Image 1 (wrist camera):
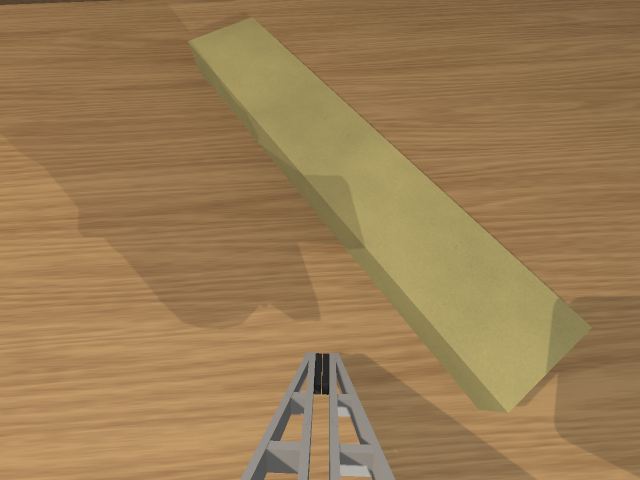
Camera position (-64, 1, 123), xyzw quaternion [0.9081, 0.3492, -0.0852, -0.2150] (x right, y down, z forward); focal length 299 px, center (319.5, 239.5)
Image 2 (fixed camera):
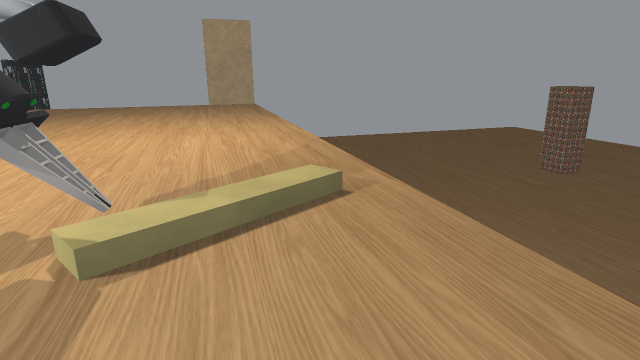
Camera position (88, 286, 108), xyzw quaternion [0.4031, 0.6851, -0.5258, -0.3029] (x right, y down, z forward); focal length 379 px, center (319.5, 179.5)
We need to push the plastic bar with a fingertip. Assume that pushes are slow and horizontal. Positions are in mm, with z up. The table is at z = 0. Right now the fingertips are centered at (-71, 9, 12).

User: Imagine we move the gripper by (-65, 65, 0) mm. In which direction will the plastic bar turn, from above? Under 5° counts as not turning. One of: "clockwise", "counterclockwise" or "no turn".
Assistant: no turn

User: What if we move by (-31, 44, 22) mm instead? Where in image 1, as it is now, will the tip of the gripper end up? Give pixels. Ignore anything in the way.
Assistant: (339, 194)

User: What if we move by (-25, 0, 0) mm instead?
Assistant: (272, 310)
